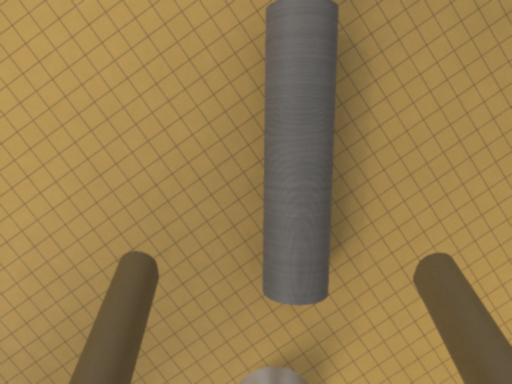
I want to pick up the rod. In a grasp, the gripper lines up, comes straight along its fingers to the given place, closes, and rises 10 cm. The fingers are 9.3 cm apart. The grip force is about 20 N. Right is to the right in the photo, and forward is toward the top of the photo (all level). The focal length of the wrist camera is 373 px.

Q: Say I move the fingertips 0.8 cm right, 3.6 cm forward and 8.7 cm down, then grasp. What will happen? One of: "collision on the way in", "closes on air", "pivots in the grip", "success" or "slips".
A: success

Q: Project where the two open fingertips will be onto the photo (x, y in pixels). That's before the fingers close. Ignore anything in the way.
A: (204, 157) and (364, 159)

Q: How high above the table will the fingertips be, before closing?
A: 1.6 cm
